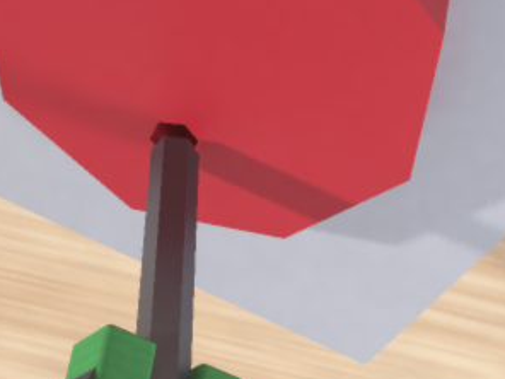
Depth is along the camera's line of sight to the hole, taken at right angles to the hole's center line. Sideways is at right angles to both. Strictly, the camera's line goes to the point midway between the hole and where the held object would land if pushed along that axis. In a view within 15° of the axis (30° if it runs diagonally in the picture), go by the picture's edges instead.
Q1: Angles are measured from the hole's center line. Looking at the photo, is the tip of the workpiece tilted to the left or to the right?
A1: To the left.
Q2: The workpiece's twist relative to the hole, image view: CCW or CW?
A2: CW
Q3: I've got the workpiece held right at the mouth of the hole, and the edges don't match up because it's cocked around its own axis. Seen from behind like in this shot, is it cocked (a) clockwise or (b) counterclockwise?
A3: a
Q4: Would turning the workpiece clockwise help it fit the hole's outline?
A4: No.
